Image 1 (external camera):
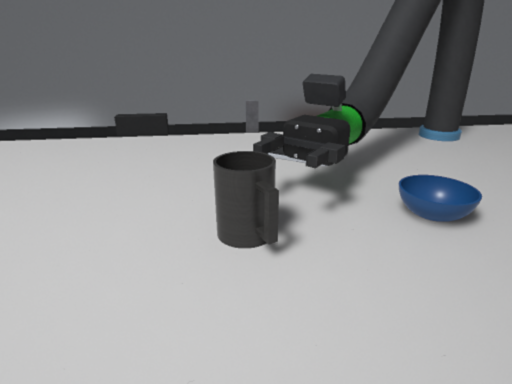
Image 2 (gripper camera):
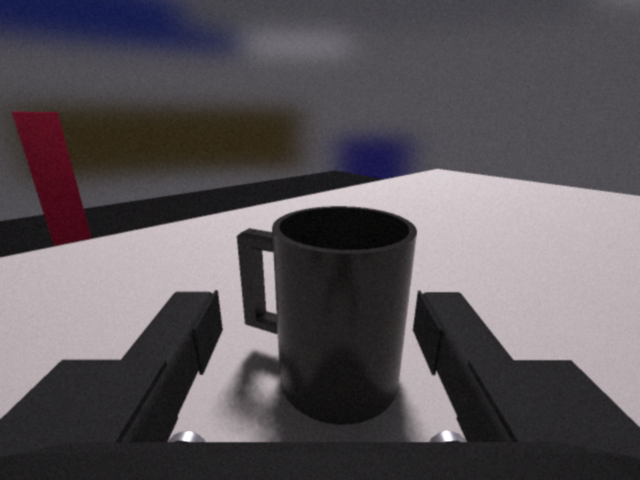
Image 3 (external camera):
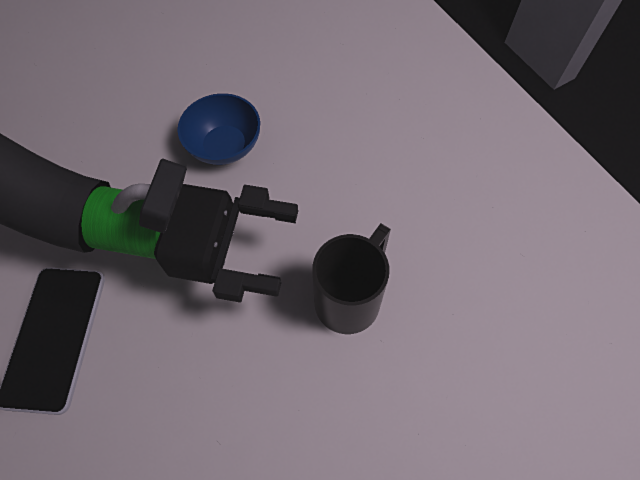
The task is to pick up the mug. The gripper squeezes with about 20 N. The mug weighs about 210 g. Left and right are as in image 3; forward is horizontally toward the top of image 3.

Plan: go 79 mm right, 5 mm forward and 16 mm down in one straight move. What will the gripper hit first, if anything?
The mug
